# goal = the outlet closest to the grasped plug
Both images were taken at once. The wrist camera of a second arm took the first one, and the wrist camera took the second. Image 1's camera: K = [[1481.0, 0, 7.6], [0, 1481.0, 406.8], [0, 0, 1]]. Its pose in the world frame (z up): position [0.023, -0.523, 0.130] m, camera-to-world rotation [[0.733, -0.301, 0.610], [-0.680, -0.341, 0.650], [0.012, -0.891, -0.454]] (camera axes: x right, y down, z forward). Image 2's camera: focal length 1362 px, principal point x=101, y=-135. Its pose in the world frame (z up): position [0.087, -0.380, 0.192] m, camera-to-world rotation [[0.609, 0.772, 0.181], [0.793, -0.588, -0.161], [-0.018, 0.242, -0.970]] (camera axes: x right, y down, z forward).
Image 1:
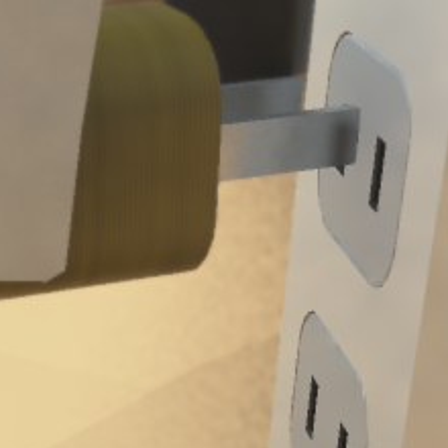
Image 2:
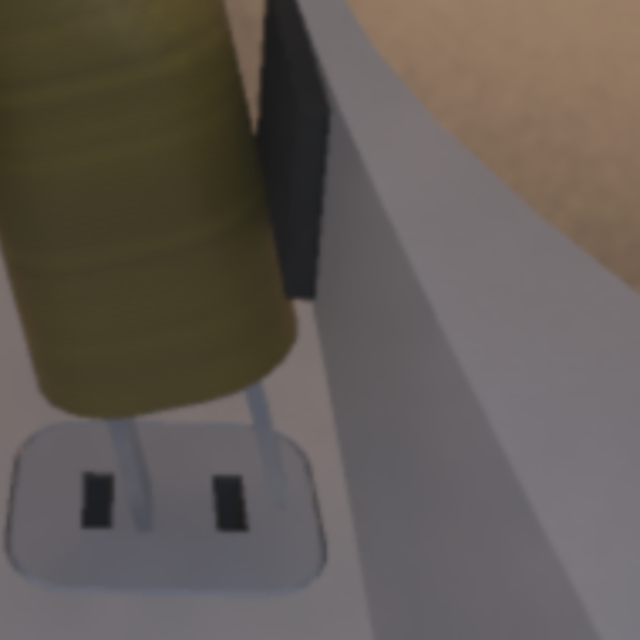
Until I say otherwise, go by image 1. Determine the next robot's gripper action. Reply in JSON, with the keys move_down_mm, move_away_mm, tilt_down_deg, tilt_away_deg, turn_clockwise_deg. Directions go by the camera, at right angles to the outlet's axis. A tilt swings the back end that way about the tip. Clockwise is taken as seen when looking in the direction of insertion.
{"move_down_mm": 4.3, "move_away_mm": -3.3, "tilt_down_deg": -6, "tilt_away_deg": 13, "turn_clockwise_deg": 0}
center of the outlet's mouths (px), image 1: x=359, y=156
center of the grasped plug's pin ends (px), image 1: x=327, y=118
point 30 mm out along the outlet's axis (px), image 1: x=94, y=160
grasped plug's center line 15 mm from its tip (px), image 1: x=207, y=133
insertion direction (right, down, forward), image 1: [1.00, -0.03, 0.08]
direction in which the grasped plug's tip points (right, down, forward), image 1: [0.95, -0.16, 0.28]
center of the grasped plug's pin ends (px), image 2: x=211, y=499
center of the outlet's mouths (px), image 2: x=163, y=501
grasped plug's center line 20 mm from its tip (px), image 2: x=164, y=310
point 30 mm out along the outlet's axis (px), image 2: x=169, y=218
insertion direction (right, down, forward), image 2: [-0.01, 0.97, 0.24]
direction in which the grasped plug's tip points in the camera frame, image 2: [0.23, 0.95, 0.20]
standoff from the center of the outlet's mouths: 2.8 mm
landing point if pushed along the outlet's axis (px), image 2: x=211, y=525
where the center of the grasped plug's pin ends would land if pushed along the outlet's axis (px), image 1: x=351, y=118
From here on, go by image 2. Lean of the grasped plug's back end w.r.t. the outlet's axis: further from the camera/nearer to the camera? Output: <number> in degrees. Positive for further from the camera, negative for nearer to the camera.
1.0
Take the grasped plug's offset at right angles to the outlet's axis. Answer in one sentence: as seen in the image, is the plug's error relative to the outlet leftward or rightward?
Its error is rightward.
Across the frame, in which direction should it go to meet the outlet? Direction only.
left
